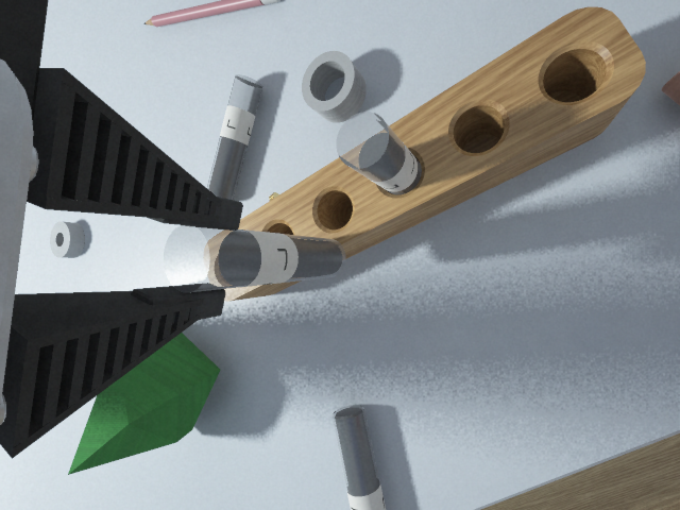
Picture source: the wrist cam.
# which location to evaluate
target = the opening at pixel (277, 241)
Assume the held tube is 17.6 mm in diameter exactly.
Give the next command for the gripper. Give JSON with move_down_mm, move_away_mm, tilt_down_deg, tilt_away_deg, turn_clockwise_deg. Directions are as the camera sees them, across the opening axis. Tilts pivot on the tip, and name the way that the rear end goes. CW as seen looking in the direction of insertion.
{"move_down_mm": -6.4, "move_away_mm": 30.6, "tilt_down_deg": -1, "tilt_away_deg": -2, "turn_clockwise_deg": 0}
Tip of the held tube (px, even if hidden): (329, 258)
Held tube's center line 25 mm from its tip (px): (298, 258)
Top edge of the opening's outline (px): (278, 222)
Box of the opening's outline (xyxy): [262, 222, 292, 259]
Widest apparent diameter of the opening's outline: 37 px
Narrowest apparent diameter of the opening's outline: 30 px
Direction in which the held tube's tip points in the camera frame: [0.46, 0.01, 0.89]
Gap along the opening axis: 1.4 mm
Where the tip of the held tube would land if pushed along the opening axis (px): (331, 258)
